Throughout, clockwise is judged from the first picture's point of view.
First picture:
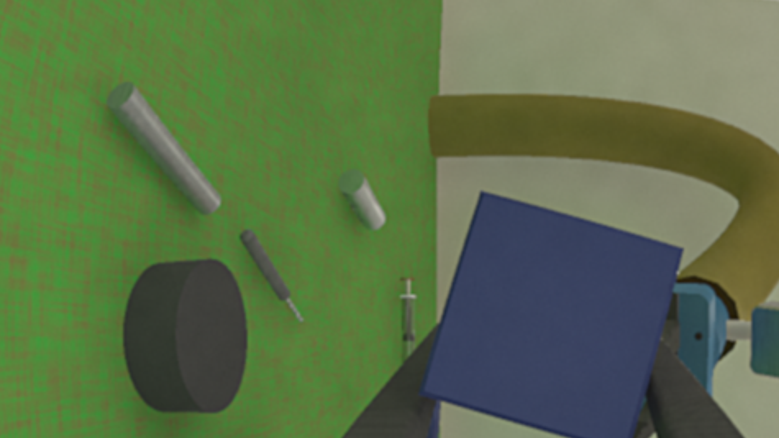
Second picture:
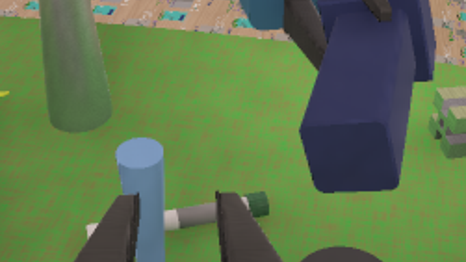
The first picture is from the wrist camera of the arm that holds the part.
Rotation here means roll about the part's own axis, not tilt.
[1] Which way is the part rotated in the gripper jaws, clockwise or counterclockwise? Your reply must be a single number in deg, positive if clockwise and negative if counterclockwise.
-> 17
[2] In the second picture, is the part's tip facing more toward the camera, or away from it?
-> Toward
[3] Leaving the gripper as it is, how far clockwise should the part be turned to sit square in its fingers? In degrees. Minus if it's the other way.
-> -17
